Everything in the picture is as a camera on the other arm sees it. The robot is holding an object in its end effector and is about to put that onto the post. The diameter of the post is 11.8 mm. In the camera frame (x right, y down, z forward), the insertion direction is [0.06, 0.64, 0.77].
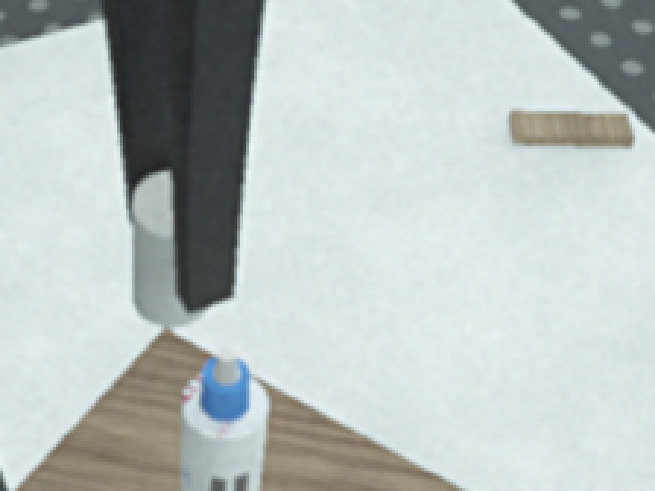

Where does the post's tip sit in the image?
x=227, y=354
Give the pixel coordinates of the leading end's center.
x=170, y=296
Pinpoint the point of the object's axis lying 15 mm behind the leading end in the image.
x=173, y=253
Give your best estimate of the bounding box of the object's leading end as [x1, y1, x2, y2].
[131, 265, 210, 329]
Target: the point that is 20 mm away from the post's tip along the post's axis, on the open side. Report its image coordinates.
x=230, y=293
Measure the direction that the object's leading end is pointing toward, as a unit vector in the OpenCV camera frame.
[0.02, 0.57, 0.82]
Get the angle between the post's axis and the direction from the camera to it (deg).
38°
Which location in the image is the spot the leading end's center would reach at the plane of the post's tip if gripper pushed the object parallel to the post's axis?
x=170, y=330
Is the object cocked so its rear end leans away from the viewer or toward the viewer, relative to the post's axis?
Toward
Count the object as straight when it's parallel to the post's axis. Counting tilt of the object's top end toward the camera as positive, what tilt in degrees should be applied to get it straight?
-5°
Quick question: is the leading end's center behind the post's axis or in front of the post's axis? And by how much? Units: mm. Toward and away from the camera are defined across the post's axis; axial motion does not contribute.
Behind, 6 mm
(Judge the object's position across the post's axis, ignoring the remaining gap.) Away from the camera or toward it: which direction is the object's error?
Away from the camera.
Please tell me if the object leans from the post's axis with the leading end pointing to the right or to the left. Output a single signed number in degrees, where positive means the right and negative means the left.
-2
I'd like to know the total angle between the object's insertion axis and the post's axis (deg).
6°
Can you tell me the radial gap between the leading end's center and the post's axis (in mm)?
14 mm
